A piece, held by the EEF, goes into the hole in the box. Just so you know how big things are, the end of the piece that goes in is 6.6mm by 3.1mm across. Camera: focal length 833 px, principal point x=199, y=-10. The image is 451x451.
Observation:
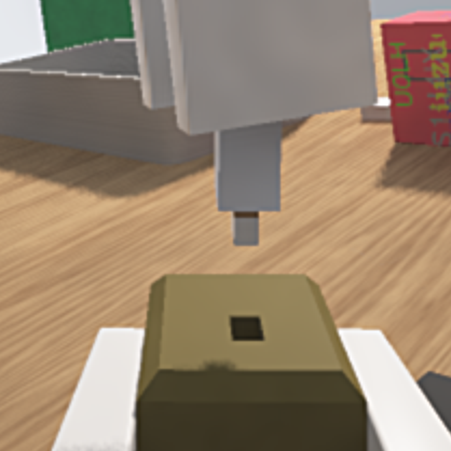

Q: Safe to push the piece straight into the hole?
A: Yes. It's lined up and straight, so push it straight in.
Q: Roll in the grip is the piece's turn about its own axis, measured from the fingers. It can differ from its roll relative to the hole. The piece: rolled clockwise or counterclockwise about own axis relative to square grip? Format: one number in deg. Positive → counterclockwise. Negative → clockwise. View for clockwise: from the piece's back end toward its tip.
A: -13
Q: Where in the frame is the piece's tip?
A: x=244, y=238
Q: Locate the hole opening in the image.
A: x=246, y=328
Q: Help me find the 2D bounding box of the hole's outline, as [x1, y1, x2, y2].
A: [229, 316, 265, 341]
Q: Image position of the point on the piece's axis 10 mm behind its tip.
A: x=245, y=160
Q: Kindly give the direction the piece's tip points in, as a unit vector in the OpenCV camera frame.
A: [-0.01, 1.00, 0.02]
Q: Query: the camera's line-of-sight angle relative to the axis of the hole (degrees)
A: 67°
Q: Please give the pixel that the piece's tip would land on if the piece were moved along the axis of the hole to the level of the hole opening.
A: x=243, y=327
